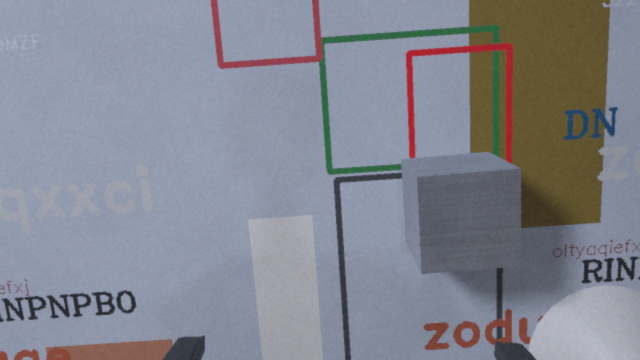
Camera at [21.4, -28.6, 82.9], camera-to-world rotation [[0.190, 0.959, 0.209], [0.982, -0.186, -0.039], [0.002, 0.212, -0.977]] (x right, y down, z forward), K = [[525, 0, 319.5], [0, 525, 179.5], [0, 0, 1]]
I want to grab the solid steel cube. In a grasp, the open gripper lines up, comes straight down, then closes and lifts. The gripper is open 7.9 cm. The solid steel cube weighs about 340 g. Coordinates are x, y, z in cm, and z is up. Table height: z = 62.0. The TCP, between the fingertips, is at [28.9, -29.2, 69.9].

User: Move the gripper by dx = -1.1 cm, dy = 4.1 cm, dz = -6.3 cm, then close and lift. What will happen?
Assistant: It's held firmly, and lifts cleanly.

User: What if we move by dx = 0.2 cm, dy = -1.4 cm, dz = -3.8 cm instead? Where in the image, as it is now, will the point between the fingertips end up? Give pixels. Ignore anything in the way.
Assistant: [306, 299]
